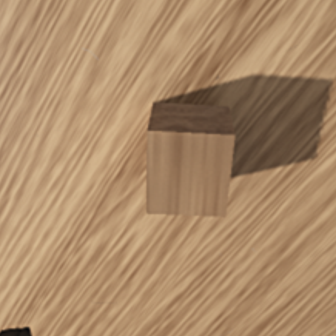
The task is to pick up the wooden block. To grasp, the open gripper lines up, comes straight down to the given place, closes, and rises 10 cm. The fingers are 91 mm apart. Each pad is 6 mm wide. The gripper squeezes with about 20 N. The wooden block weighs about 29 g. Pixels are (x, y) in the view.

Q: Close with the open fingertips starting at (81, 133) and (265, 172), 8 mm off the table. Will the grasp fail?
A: No.
